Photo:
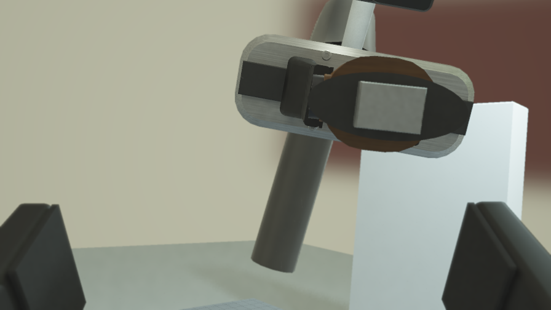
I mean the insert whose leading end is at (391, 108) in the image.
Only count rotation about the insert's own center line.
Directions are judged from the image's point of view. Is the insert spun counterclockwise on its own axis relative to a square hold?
Yes
